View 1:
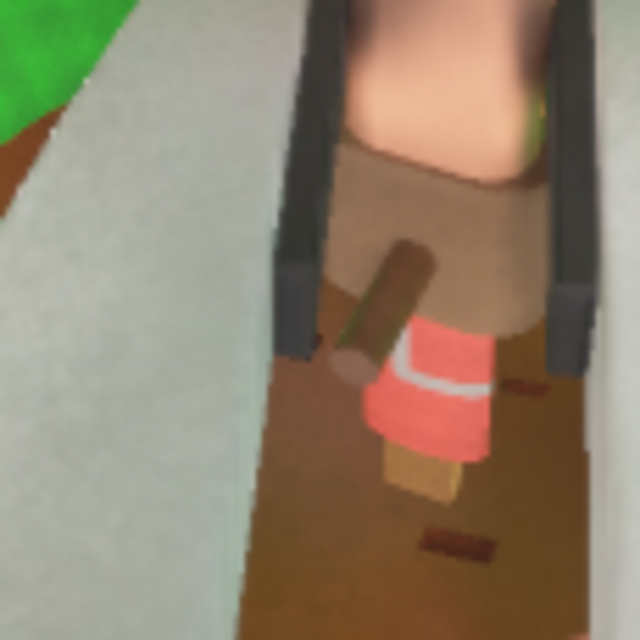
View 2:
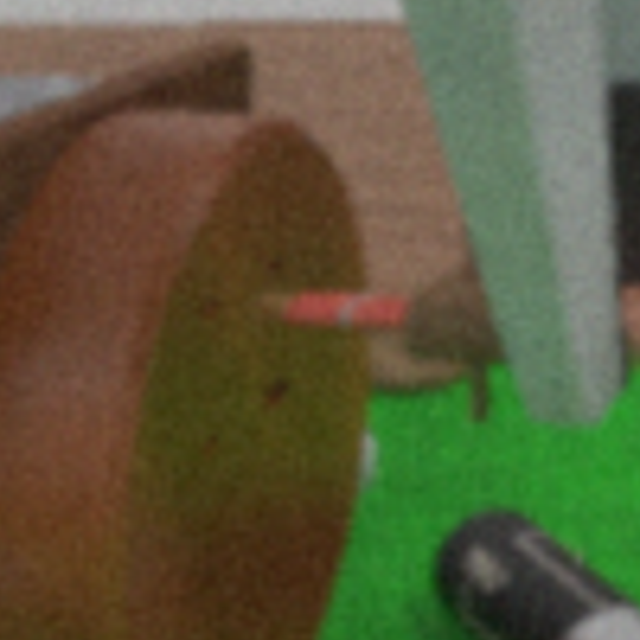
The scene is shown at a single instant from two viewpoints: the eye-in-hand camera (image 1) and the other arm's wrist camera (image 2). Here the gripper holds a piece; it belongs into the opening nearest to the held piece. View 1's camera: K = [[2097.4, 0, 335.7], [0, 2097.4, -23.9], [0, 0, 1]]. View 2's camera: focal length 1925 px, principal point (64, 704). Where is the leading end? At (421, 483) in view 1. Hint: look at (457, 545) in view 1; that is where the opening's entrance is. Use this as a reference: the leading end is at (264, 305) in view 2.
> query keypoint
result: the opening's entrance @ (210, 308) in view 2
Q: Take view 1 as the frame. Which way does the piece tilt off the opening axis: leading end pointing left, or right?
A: left
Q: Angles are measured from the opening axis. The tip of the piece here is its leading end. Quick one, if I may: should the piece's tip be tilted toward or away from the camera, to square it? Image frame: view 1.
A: Toward
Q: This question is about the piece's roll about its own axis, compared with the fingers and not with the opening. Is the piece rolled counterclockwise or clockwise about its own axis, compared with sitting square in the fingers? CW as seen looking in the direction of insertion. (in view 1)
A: clockwise
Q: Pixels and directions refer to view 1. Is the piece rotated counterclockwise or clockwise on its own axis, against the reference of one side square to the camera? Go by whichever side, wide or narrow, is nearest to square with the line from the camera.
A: clockwise
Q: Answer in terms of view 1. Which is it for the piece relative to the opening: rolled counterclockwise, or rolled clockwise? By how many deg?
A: clockwise, 3°
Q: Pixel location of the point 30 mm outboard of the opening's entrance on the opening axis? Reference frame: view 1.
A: (426, 176)
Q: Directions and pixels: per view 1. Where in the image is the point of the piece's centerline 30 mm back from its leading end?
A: (442, 141)
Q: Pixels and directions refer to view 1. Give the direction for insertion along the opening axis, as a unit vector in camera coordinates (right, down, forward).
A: [0.09, 0.85, 0.53]
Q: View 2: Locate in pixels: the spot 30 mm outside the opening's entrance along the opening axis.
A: (488, 337)
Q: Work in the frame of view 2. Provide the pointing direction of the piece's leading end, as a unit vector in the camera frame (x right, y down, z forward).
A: [-0.80, -0.17, 0.57]
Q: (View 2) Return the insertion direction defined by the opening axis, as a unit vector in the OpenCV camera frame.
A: [-0.88, -0.19, 0.43]
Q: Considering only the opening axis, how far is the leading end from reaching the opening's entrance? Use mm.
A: 5.3 mm
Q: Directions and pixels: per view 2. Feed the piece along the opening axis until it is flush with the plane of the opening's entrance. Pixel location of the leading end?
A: (218, 300)
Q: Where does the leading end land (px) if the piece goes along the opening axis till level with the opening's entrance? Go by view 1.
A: (427, 541)
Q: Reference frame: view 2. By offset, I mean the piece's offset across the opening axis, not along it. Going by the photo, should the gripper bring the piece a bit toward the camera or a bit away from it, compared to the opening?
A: A bit toward the camera, 1.8 mm.
